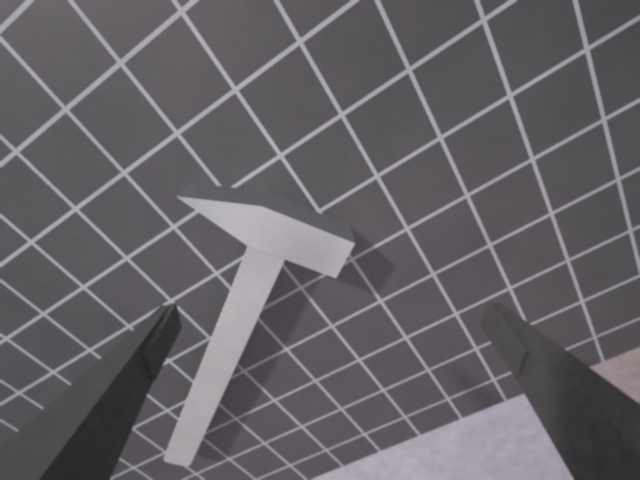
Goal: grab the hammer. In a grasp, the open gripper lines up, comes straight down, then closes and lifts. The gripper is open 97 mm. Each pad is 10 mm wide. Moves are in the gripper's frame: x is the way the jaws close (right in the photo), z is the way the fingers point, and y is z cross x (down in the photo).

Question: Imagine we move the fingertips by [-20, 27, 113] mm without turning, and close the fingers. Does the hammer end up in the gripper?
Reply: Yes
